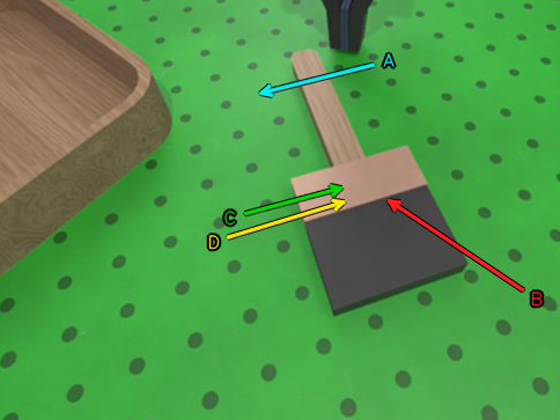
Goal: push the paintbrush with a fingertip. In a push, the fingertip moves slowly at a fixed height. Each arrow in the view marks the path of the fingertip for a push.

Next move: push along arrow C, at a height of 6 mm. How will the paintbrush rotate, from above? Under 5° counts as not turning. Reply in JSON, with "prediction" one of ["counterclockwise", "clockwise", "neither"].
{"prediction": "neither"}
